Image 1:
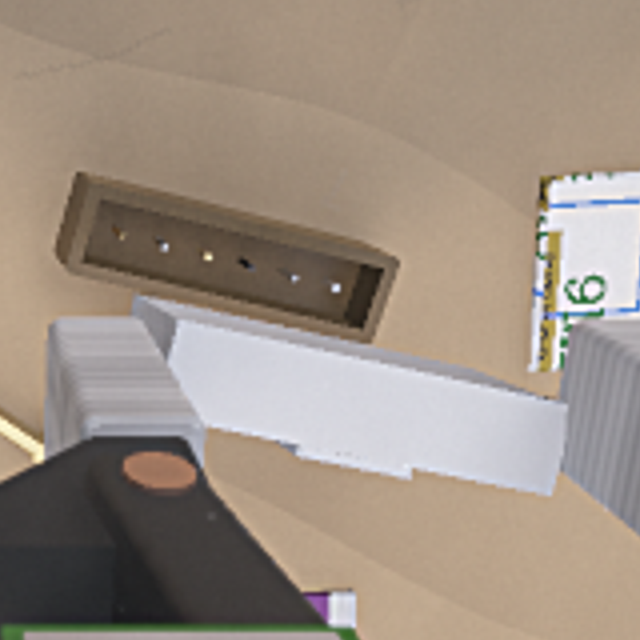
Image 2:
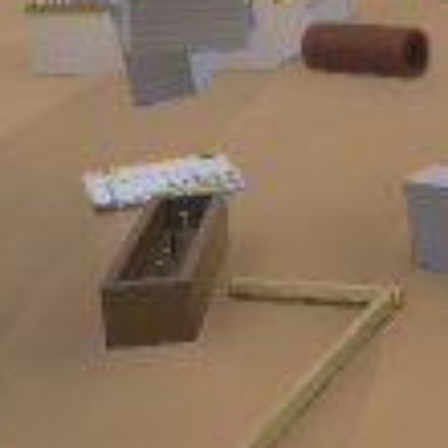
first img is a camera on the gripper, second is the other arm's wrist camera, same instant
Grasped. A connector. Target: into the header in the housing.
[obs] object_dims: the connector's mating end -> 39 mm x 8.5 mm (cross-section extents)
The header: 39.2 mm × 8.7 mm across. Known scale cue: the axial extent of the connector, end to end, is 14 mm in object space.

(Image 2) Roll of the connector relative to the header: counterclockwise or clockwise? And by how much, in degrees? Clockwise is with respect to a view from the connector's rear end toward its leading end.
1 degree counterclockwise

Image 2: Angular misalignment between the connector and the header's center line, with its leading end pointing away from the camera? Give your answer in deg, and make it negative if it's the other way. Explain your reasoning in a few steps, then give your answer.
If it were straight, the connector would be seen about 79° from end-on
It's seen about 82° from end-on
Its rear end leans 82 - 79 = 3° away from the camera, so its leading end points toward the camera
So: -3

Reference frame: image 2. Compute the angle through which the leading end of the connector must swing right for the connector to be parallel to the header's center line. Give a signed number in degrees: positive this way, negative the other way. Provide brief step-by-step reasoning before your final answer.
Leading end at (186, 78)
10 mm back along its center line: (172, 13)
If it were straight, that would be at (179, 13)
The difference has a component of 7.1 px left
At about 6.97 px/mm, that's 7.1 / 6.97 = 1.0 mm
Its rear end leans asin(1.0 / 10) = 6° that way, so its leading end points right
So: -6

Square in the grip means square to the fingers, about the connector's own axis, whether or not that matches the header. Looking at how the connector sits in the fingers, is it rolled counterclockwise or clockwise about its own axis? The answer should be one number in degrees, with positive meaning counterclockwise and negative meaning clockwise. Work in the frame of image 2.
-13
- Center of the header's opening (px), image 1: (234, 265)
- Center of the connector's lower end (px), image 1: (295, 369)
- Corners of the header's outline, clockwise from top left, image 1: (100, 198), (384, 268), (363, 330), (81, 262)
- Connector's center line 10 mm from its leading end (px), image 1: (345, 396)
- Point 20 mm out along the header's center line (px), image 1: (298, 312)
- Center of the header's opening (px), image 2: (168, 233)
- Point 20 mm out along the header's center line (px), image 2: (154, 107)
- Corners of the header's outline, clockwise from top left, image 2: (161, 197), (213, 193), (178, 277), (113, 282)
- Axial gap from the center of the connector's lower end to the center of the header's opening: 24.2 mm
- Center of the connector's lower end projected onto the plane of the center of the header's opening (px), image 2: (203, 231)
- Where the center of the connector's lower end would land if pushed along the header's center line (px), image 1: (219, 302)

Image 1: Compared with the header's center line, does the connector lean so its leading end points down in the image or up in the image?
Down

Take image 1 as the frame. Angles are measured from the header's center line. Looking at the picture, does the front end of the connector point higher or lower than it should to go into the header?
lower
